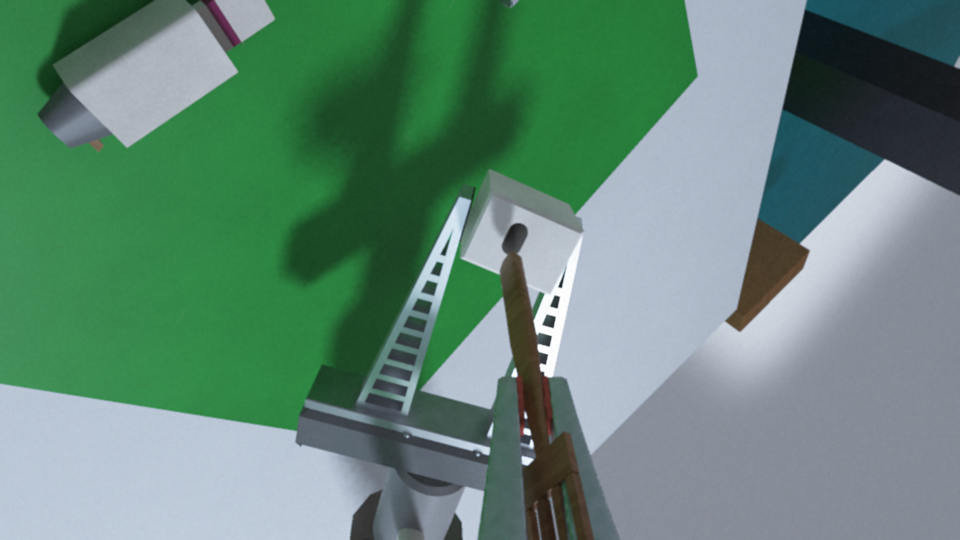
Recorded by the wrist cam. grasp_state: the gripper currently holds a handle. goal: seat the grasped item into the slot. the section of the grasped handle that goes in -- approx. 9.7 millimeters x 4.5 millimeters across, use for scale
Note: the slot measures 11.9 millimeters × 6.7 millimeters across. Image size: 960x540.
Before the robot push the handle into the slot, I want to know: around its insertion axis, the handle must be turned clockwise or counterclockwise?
Counterclockwise
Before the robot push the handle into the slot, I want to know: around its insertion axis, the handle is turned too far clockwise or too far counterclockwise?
Too far clockwise
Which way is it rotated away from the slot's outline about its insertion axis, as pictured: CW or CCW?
CW
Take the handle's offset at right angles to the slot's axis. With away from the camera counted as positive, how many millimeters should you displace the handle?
-4 mm
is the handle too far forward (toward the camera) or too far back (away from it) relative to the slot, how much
too far back, 4 mm
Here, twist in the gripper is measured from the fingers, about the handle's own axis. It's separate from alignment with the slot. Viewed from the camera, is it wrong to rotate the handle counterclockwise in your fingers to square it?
No
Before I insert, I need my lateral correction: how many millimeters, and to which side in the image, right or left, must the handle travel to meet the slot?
3 mm, right
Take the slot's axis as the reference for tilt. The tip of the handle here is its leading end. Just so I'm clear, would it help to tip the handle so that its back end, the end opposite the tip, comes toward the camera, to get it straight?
Yes
